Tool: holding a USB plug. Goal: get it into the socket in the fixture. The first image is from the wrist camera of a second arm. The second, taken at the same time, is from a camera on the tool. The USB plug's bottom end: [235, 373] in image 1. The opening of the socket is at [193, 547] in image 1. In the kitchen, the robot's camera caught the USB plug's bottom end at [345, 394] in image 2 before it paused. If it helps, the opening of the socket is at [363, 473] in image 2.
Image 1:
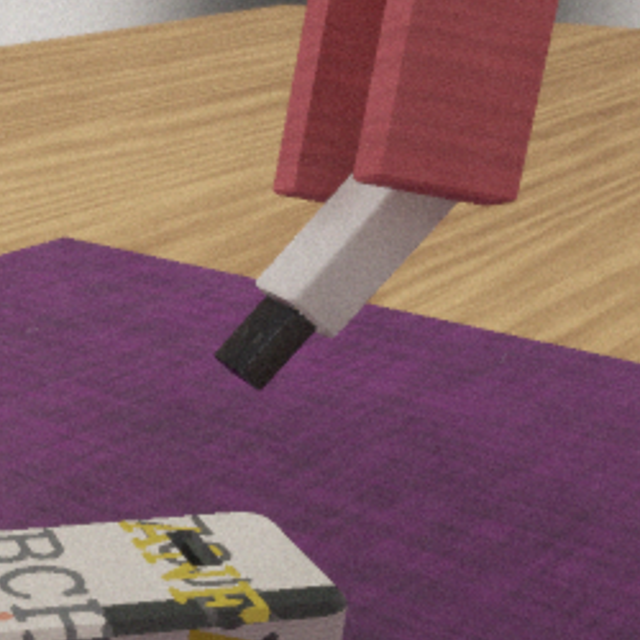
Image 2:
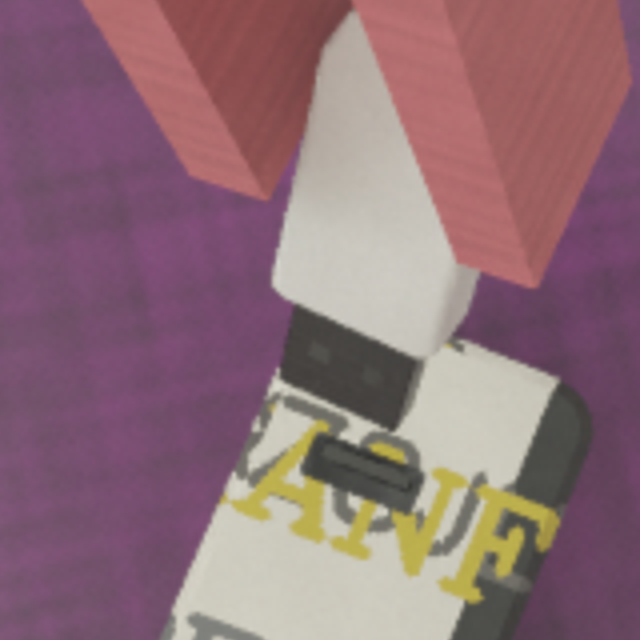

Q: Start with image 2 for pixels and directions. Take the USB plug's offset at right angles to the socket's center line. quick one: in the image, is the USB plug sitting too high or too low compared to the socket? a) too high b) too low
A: a
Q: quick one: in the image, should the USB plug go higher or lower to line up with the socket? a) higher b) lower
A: b
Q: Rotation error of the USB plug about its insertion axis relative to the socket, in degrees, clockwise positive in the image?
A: +5.6
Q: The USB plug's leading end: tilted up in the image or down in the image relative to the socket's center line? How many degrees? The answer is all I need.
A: Down, 39.0 degrees
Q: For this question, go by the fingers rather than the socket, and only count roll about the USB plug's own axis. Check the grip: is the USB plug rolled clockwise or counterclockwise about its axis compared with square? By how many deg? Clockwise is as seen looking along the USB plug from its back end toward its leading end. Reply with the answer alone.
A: Counterclockwise, 3.0 degrees
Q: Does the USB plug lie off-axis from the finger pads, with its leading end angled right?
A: No
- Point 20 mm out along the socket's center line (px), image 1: [205, 428]
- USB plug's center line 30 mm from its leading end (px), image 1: [378, 215]
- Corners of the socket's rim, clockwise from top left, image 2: [316, 428], [428, 473], [410, 517], [297, 473]
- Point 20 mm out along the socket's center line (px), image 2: [354, 458]
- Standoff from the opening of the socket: 2.76 cm
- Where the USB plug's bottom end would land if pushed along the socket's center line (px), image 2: [359, 422]
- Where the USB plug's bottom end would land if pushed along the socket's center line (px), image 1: [216, 538]
